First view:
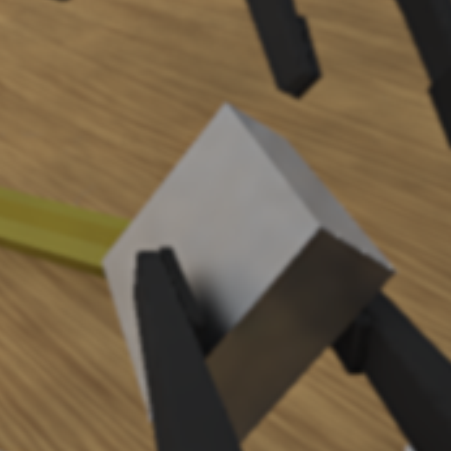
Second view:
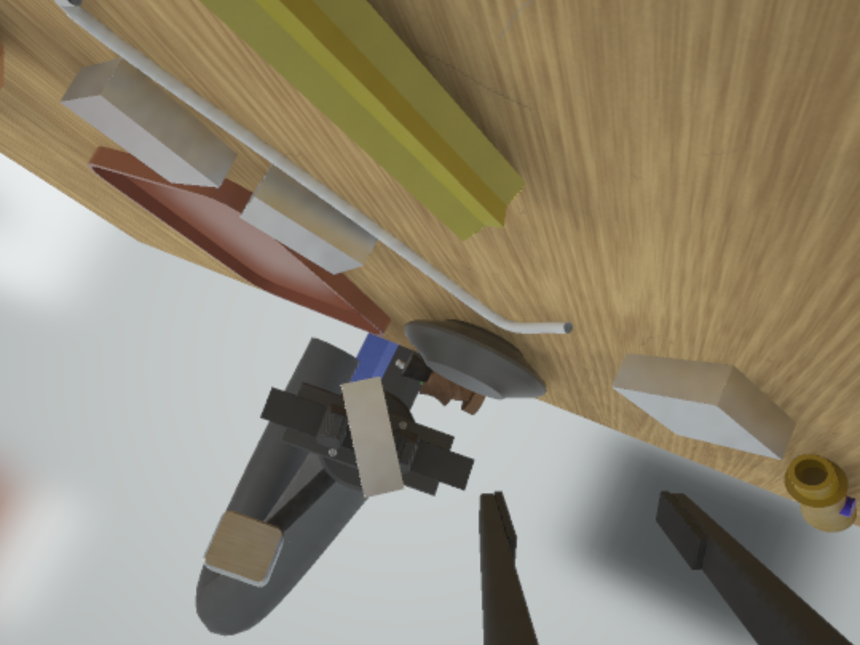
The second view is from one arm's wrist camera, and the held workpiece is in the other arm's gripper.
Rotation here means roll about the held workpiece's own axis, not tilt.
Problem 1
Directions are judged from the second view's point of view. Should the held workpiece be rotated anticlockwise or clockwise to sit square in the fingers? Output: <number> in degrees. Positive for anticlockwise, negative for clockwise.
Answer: -32
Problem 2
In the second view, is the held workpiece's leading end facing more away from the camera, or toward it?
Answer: Toward
